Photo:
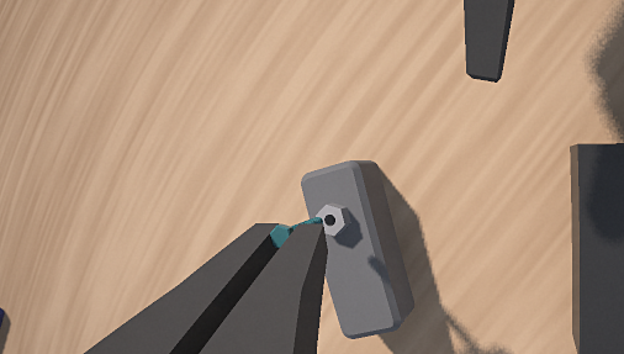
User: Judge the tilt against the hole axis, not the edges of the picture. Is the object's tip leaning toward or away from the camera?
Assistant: It's leaning away from the camera.
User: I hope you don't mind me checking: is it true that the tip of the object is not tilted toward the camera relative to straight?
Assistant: Yes
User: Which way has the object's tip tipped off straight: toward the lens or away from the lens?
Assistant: Away from the lens, by 4°.
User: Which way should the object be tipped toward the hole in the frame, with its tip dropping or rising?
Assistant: dropping
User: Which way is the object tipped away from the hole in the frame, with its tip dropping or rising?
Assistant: rising
